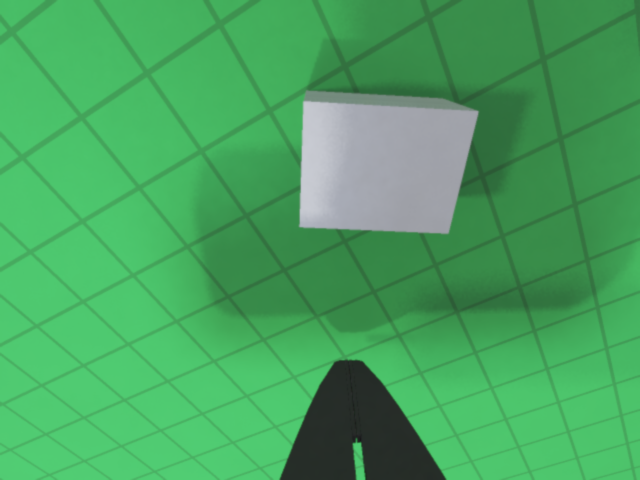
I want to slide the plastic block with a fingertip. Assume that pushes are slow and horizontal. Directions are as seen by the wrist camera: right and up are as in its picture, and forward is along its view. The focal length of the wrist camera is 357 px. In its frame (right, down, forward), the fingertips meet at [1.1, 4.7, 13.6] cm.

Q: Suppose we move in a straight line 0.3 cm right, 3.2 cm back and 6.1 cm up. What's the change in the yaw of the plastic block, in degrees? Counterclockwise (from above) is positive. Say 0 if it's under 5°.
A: 0

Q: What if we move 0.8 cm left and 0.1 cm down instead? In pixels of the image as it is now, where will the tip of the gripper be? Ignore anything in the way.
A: [326, 364]

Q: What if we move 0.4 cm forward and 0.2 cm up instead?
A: [347, 354]

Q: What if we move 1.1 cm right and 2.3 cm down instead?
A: [376, 424]

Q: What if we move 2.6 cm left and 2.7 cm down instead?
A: [279, 435]
